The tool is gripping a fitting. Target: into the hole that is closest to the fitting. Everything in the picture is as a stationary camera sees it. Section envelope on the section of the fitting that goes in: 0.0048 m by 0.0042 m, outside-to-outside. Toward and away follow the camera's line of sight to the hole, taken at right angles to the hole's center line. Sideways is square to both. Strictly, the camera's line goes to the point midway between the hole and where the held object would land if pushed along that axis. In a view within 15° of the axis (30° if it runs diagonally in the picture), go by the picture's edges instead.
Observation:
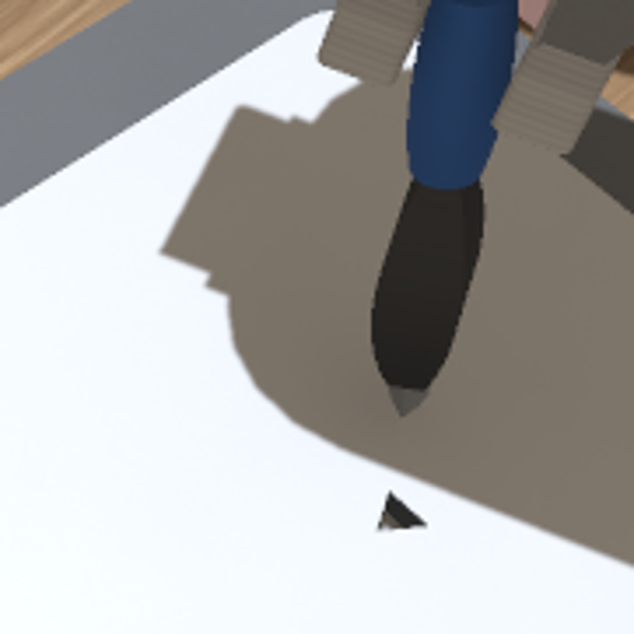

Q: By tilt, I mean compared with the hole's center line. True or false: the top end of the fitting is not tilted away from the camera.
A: False
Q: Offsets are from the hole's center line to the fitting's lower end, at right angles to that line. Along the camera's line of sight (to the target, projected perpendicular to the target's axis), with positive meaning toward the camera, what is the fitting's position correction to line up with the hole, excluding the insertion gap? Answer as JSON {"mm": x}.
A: {"mm": 15}
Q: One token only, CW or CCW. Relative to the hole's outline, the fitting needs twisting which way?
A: CW
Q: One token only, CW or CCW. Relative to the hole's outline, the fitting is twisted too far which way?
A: CCW
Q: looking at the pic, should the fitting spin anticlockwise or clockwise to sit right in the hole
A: clockwise
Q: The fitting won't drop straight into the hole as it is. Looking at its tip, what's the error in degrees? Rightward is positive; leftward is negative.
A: +13°
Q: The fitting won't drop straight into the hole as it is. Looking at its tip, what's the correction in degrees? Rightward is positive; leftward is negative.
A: -13°
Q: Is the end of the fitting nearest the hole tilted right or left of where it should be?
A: right
